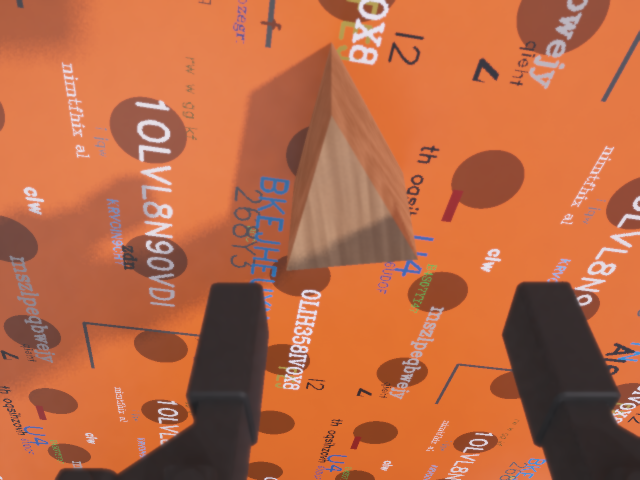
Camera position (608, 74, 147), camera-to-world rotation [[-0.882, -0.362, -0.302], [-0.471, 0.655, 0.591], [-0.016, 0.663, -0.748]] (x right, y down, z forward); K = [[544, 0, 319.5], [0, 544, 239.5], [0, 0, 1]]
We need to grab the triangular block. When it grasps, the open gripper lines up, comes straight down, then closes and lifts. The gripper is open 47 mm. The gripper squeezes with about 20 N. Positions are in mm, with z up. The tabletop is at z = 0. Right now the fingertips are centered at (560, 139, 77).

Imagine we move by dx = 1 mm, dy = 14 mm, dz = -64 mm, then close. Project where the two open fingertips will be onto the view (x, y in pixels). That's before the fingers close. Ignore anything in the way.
(262, 172) and (420, 171)

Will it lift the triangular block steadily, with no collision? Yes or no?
Yes

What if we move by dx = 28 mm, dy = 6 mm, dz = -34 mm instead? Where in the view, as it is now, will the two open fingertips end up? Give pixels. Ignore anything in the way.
(160, 176) and (362, 174)

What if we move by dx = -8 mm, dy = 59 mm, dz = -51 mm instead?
(229, 302) and (369, 302)
